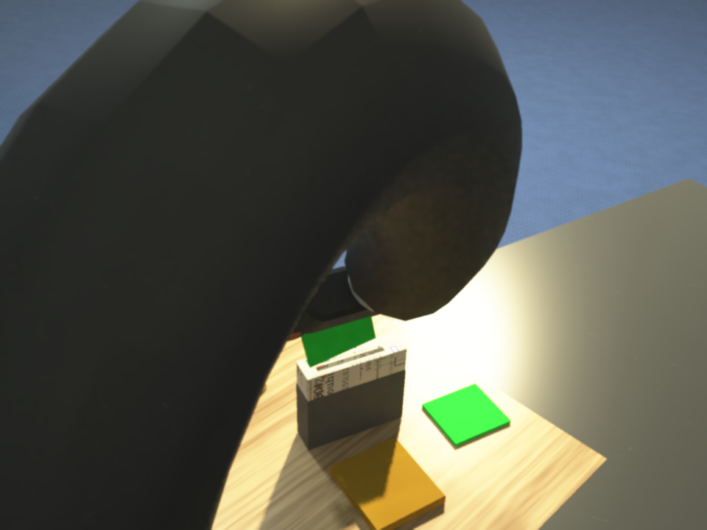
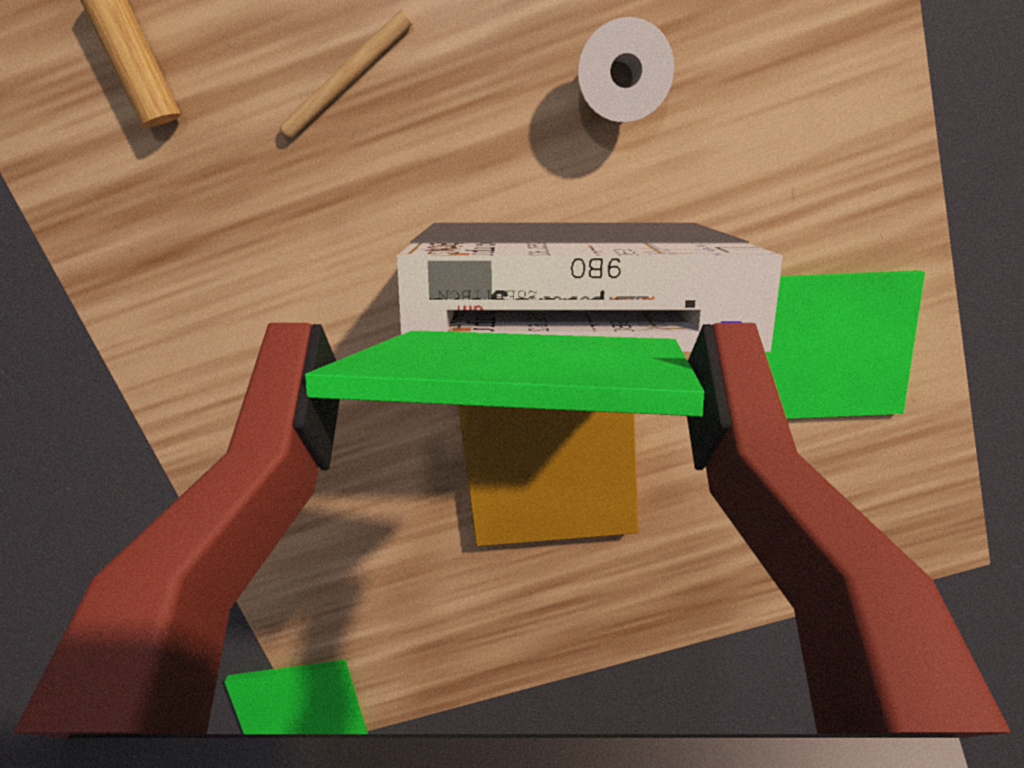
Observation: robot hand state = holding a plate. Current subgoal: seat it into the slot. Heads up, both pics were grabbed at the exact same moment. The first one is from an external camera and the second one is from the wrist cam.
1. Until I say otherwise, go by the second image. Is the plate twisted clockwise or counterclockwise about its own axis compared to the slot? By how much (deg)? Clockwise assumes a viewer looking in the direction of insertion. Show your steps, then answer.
Across its leading end, its midline runs from (412, 338) to (675, 346)
Matched to the slot, that would run from (412, 338) to (675, 346)
So it's rolled about 0°
=> 0 deg
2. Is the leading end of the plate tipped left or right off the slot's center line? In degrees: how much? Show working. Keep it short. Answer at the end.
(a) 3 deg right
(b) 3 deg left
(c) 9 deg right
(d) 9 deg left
Leading end at (539, 342)
50 mm back along its center line: (503, 384)
If it were straight, that would be at (551, 417)
The difference has a component of 47.3 px left
At about 5.82 px/mm, that's 47.3 / 5.82 = 8.1 mm
Its rear end leans asin(8.1 / 50) = 9° that way, so its leading end points right
=> c
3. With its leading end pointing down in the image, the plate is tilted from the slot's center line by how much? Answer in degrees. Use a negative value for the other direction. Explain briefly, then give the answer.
Leading end at (539, 342)
50 mm back along its center line: (503, 384)
If it were straight, that would be at (551, 417)
The difference has a component of 31.1 px up in the image
At about 5.47 px/mm, that's 31.1 / 5.47 = 5.7 mm
Its rear end leans asin(5.7 / 50) = 7° that way, so its leading end points down in the image
=> 7
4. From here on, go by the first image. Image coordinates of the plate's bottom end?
(342, 351)
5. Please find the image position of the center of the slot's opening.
(350, 358)
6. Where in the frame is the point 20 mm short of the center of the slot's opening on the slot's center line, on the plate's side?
(351, 341)
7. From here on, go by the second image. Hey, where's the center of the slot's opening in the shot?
(573, 320)
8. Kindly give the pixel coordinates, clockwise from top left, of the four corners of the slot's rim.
(446, 309), (700, 309), (698, 331), (446, 331)
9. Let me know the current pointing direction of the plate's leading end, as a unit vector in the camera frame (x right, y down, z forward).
[0.16, -0.20, 0.97]
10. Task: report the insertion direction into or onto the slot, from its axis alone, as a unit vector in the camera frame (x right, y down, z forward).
[0.00, -0.32, 0.95]
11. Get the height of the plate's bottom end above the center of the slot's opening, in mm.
13.4
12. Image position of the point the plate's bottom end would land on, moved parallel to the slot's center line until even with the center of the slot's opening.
(537, 329)
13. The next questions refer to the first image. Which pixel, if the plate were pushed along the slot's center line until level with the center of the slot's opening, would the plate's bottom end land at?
(342, 363)
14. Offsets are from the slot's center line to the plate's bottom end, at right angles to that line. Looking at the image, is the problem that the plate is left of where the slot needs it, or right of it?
It's left of it.
